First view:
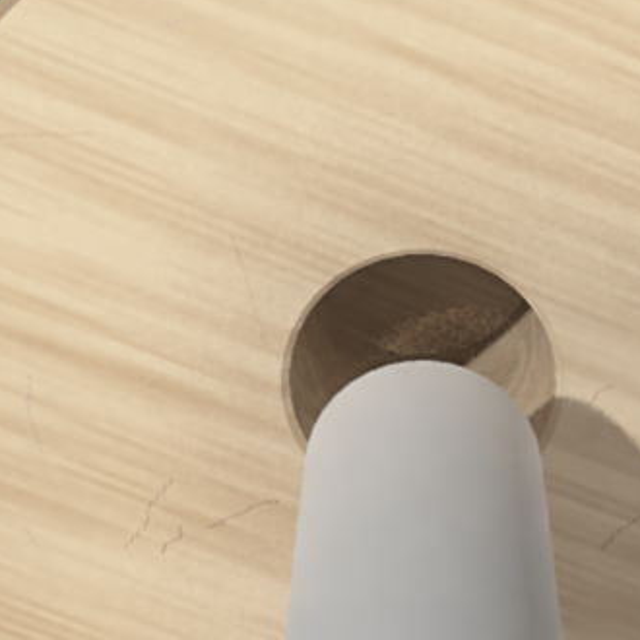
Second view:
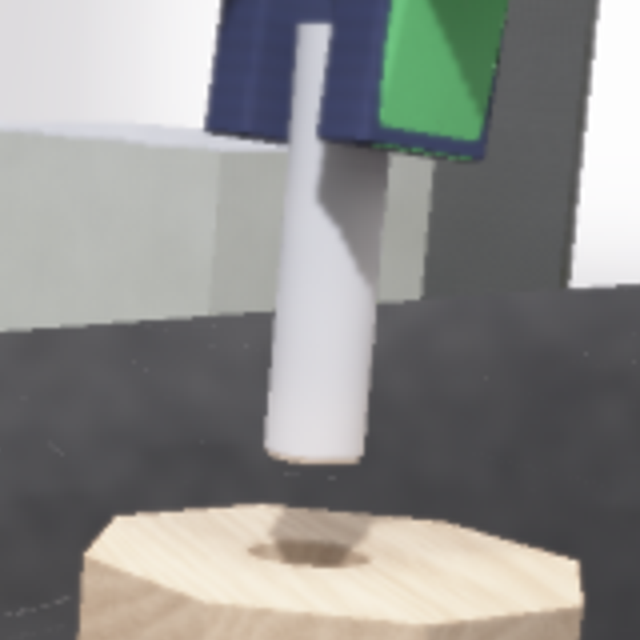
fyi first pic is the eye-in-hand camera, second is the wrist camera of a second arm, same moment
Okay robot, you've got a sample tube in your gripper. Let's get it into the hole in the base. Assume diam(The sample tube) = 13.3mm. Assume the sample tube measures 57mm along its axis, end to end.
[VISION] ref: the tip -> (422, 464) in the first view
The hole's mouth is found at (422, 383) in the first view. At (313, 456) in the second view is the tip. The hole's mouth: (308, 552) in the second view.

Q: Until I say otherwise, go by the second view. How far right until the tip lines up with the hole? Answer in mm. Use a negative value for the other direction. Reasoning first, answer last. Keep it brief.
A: Tip at (313, 456), hole at (308, 552)
Gap along the axis ≈ 13.5 mm
Pushed straight in, it lands at (304, 552)
Its miss has a component of 3.7 px left
Scale that way ≈ 7.33 px/mm
Offset = 3.7 / 7.33 = 0.5 mm
Final answer: 0.5

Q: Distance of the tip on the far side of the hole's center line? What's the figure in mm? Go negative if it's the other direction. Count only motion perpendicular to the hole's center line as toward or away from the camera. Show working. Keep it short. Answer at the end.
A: The second view: tip at (313, 456), hole at (308, 552)
The first view: tip at (422, 464), hole at (422, 383)
Let g be the gap along the axis, d the offset away from the second view's camera, and s the offset to the right in the second view
s ≈ -0.5 mm
In the second view it looks 13.1 mm out along the axis: 0.98 g + 0.21 d = 13.1
In the first view it looks 0.0 mm across the axis (right is positive): 0.75 d - 0.66 s = 0.0
Solving: g = 13.5 mm, d = -0.4 mm
Final answer: -0.4
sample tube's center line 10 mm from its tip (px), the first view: (423, 543)
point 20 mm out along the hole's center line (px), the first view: (422, 525)
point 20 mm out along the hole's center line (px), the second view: (320, 409)
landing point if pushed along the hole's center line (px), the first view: (422, 373)
